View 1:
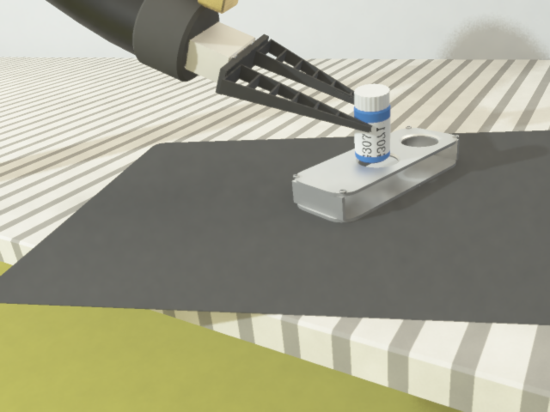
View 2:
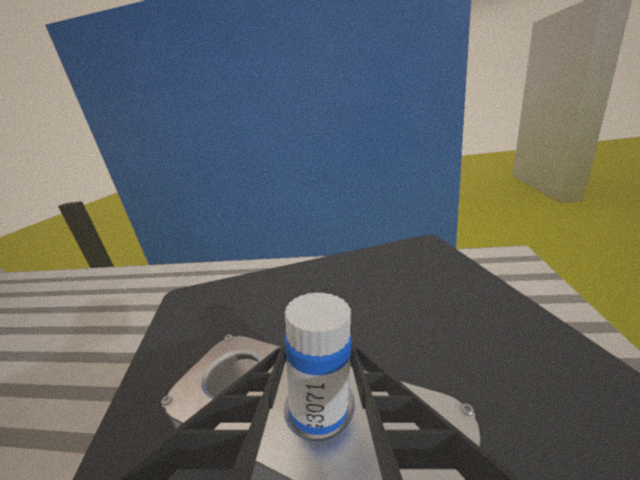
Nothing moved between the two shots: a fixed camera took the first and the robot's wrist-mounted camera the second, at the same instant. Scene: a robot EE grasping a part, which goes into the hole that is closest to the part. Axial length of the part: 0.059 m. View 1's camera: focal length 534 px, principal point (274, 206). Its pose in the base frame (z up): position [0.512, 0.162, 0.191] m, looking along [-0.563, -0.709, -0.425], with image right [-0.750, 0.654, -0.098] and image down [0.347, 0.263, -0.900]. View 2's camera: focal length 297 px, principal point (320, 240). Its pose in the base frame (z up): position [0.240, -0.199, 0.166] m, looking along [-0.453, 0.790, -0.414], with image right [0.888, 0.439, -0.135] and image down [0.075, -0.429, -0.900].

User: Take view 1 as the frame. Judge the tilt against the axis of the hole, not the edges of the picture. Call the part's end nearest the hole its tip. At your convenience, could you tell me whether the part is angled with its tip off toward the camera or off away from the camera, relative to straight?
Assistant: Away
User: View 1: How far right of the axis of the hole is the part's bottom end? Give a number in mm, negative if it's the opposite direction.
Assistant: -4.6
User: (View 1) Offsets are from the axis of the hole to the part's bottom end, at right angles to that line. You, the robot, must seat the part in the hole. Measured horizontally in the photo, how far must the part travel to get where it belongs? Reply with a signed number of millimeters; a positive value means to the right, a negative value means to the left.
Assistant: +4.6 mm
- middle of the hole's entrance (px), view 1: (378, 159)
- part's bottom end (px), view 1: (372, 156)
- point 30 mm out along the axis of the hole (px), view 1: (377, 125)
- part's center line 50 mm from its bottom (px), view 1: (372, 101)
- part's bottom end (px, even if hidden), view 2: (318, 409)
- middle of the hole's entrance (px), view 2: (319, 404)
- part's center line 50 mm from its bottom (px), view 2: (318, 327)
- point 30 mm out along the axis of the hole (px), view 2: (310, 362)
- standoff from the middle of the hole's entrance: 2.8 mm
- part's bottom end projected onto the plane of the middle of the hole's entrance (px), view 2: (319, 412)
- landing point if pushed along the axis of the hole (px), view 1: (372, 159)
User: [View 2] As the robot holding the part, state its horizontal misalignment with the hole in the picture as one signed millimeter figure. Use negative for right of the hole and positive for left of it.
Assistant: +0.9 mm
